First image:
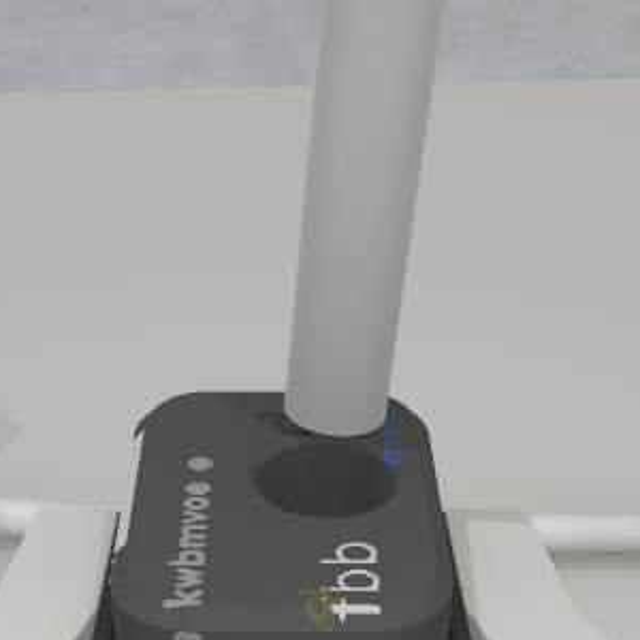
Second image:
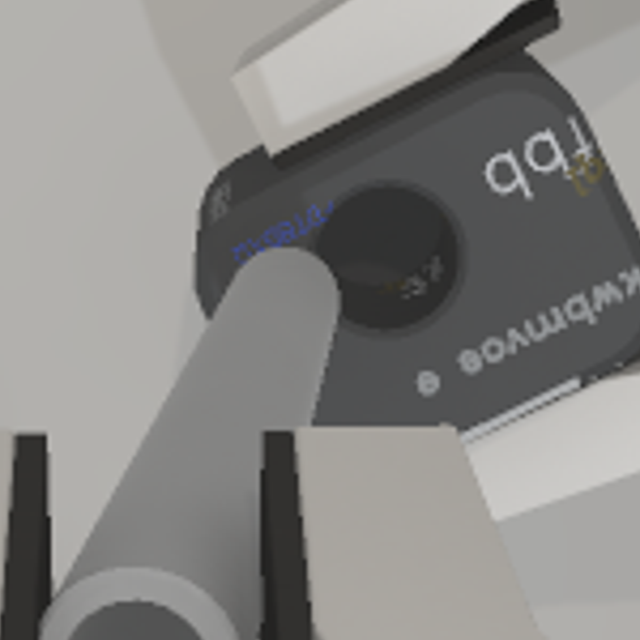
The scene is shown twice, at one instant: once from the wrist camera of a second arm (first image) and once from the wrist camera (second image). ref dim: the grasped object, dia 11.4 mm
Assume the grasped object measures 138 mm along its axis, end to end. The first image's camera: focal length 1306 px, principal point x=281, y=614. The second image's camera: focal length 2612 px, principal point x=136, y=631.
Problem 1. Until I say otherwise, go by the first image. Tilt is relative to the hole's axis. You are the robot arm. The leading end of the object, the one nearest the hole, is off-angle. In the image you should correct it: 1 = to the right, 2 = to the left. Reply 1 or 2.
1
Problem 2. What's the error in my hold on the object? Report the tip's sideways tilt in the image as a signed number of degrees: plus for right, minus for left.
-5°
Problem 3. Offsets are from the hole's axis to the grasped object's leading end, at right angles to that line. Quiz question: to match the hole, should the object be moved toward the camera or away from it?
Toward it
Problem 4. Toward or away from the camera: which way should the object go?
Toward the camera
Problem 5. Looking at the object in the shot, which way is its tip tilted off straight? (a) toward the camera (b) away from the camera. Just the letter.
a
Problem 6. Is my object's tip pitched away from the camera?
No.
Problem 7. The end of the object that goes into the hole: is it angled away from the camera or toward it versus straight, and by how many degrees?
Toward the camera, 2°
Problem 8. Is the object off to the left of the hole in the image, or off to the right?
It's off to the right.
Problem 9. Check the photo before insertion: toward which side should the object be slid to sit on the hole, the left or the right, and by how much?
The left, 0.7 mm
